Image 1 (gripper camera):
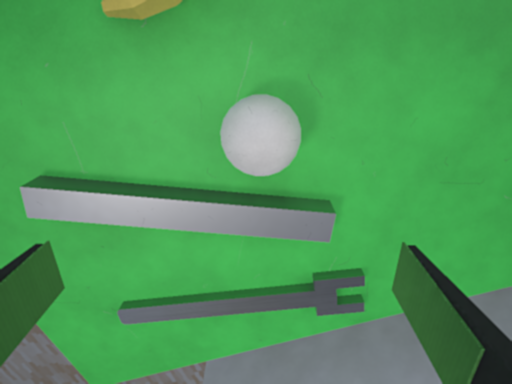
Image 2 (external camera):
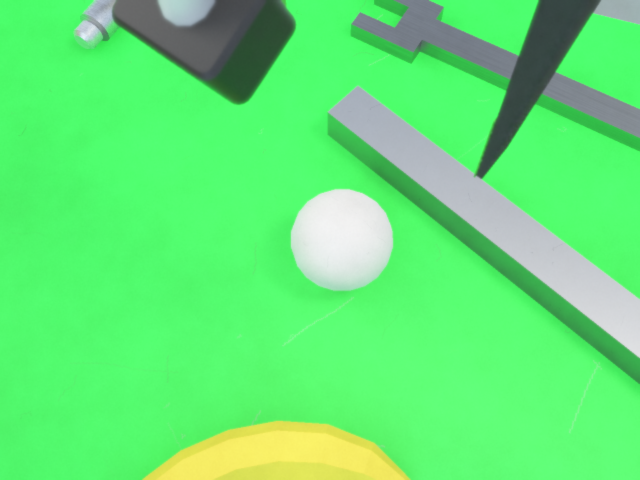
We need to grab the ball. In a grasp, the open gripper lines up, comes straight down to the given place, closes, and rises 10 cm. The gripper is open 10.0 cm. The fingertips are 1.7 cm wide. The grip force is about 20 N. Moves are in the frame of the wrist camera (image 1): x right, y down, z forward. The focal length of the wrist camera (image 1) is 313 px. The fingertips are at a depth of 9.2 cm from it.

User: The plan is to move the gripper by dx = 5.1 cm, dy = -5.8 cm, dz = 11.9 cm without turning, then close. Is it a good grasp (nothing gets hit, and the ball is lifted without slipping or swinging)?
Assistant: No

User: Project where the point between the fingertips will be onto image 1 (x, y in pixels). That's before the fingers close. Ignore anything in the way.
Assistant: (317, 137)

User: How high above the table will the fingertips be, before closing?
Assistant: 3.8 cm

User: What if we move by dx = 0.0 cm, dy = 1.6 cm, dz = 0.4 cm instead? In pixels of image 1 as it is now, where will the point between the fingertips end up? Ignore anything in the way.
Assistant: (227, 313)

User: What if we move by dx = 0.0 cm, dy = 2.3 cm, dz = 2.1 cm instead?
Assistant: (231, 314)

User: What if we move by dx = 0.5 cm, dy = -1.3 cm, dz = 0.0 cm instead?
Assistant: (241, 221)

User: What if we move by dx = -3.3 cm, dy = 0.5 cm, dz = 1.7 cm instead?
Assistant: (137, 268)
